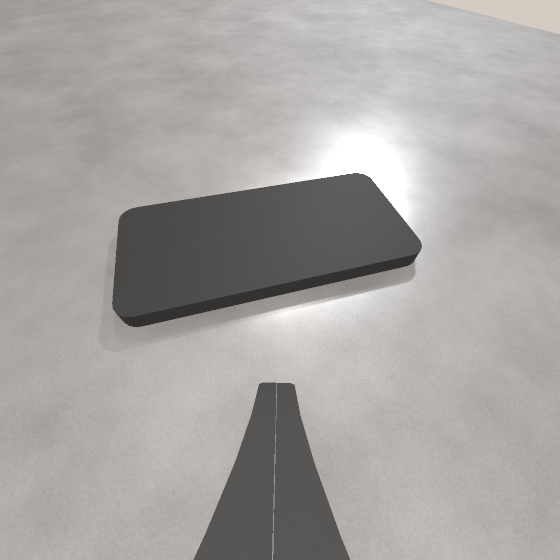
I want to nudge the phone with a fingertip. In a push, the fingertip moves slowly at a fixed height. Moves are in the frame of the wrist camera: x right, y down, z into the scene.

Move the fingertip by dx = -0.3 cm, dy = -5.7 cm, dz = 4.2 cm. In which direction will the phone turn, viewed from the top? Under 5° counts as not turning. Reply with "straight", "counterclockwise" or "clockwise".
straight

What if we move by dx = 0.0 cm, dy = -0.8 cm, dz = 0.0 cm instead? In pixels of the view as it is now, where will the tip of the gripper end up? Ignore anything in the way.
(276, 365)
